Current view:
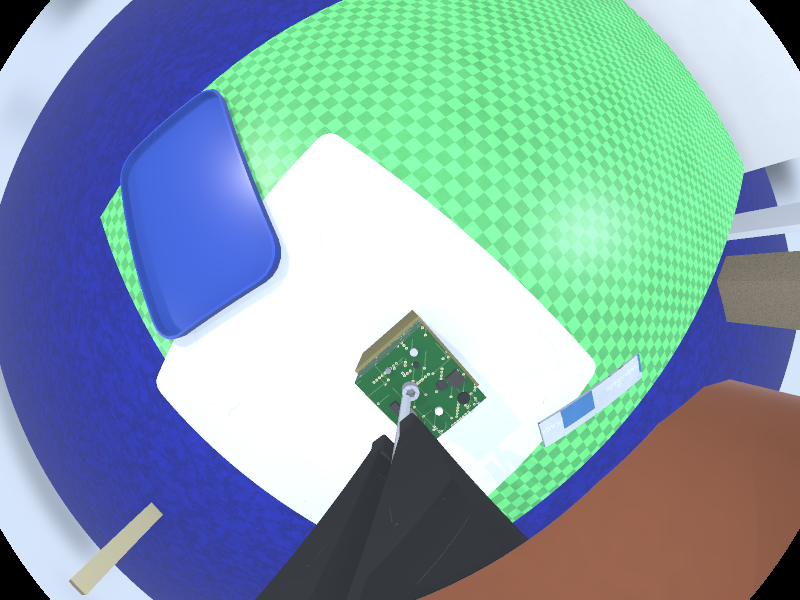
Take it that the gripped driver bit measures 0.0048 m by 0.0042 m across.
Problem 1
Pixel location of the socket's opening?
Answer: (410, 393)
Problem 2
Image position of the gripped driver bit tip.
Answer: (406, 398)
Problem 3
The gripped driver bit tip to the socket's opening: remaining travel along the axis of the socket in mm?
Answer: 10 mm
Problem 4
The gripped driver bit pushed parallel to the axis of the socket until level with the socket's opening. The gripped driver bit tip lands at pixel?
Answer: (405, 391)
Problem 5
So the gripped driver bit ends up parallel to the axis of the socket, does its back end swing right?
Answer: yes
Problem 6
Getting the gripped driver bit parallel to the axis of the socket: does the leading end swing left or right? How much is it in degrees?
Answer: 10° left
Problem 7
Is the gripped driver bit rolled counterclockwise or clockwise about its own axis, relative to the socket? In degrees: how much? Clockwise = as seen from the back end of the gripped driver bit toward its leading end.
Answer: Can't tell exactly from this view: probably between 13° clockwise and 15° counterclockwise. A closer look or another angle would help.
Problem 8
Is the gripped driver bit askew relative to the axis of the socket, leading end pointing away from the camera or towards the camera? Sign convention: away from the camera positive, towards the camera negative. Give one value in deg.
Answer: -15
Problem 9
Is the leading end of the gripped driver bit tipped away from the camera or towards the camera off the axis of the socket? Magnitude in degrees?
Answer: 15° towards
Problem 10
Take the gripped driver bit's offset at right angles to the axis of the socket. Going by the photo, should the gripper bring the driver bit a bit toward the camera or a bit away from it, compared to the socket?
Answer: A bit away from the camera, 2 mm.
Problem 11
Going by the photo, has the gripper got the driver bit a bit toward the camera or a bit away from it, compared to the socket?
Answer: A bit toward the camera, 2 mm.
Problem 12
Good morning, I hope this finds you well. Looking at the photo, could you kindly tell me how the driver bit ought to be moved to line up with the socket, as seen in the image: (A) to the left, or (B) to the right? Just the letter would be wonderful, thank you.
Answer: B
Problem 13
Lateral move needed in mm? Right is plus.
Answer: 3 mm
